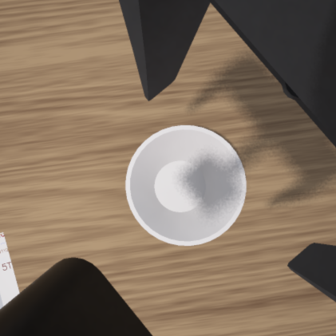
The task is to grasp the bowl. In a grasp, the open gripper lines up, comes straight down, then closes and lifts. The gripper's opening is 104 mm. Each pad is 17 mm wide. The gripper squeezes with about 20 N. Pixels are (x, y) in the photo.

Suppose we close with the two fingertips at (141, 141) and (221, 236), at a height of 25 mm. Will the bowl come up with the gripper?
Yes.
